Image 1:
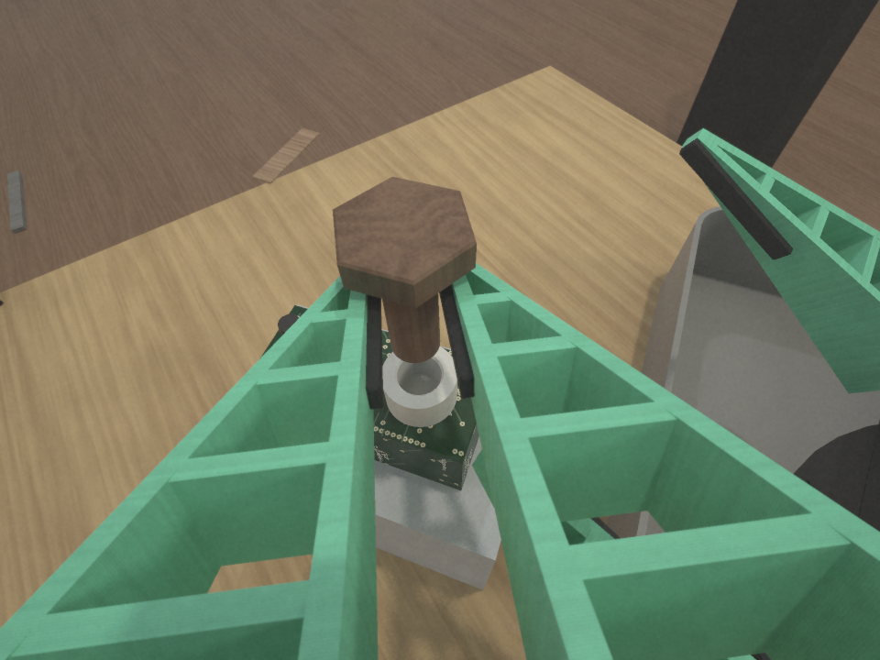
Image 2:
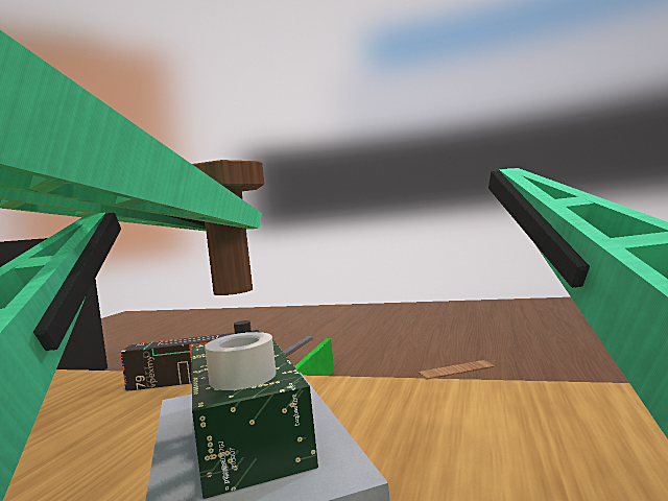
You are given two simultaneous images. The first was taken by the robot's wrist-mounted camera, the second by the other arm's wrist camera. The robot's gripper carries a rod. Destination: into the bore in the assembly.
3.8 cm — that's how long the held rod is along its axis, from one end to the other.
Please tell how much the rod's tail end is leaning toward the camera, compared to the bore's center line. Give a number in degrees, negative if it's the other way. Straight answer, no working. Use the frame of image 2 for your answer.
-0.1
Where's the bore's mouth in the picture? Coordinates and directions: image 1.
(419, 373)
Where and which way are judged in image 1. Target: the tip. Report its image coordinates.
(415, 341)
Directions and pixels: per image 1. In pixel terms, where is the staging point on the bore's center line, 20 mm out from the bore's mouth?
(414, 331)
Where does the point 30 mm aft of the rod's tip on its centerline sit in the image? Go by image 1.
(405, 255)
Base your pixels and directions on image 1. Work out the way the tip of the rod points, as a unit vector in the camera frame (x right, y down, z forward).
[0.03, 0.57, 0.82]
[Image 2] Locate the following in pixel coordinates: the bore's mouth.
(239, 341)
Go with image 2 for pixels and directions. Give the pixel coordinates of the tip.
(233, 291)
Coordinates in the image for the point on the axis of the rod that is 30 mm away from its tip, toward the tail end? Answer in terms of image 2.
(222, 193)
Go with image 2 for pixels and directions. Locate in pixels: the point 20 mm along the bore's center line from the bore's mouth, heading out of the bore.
(231, 276)
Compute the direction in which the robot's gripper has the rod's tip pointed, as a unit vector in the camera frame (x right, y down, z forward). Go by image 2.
[0.10, 0.99, 0.07]
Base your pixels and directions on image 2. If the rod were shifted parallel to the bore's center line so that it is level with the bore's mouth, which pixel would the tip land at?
(239, 341)
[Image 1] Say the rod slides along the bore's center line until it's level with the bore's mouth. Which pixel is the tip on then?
(419, 373)
